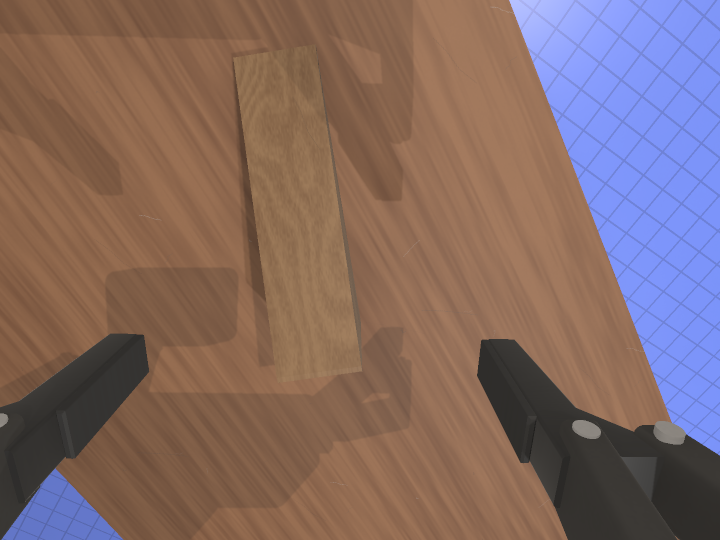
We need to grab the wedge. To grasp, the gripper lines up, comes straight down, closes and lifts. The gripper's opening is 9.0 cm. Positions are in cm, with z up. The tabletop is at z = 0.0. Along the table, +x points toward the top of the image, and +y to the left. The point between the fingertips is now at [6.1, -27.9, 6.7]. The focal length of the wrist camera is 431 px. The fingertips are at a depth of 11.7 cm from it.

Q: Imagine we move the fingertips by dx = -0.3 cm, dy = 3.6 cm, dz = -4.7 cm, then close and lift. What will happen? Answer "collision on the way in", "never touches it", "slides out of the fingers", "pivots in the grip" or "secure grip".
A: collision on the way in
